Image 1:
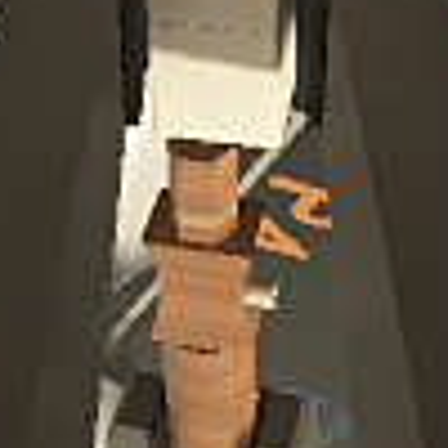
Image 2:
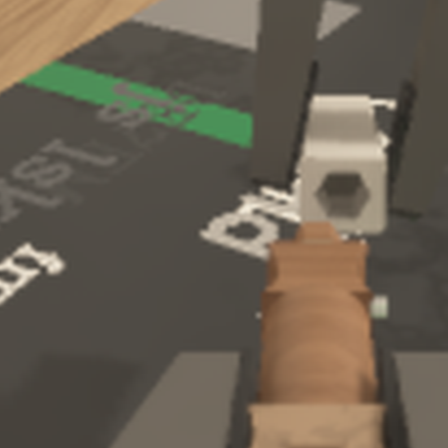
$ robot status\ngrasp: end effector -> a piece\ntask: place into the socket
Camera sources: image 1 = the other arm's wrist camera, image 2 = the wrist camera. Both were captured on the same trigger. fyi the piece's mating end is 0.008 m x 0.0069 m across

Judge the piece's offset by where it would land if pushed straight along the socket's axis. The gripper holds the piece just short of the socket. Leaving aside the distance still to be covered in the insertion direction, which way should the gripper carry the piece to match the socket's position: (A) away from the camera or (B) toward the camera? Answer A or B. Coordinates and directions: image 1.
B

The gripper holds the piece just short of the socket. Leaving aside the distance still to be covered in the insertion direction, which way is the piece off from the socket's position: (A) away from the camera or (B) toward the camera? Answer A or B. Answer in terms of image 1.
A

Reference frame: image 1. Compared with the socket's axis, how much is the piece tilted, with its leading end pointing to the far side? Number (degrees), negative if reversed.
0

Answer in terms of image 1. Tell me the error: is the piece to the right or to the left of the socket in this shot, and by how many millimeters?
To the left, 3 millimeters

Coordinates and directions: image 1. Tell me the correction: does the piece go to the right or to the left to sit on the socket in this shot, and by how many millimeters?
To the right, 3 millimeters

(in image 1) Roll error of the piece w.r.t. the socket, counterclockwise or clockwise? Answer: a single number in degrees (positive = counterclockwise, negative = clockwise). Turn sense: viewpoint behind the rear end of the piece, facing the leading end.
1

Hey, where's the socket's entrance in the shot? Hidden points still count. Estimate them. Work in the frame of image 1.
[225, 105]

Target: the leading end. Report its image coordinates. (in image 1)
[201, 141]

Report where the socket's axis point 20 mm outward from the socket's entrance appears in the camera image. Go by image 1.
[228, 242]

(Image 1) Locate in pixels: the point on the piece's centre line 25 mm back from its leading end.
[206, 292]

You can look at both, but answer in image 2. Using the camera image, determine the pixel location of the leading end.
[316, 245]

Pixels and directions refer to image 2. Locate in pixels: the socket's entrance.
[342, 195]

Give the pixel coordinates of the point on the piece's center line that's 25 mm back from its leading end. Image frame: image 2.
[317, 311]

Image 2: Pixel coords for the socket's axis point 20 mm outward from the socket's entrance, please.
[346, 237]

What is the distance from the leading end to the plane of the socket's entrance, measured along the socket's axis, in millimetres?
9

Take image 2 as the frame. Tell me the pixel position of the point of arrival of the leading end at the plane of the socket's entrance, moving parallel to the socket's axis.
[316, 224]

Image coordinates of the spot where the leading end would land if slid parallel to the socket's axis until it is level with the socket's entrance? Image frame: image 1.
[198, 73]

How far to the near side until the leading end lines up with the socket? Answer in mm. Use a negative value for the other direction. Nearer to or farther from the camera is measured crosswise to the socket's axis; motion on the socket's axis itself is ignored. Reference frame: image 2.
4

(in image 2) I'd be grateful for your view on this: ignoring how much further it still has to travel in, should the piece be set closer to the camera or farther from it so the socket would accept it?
closer
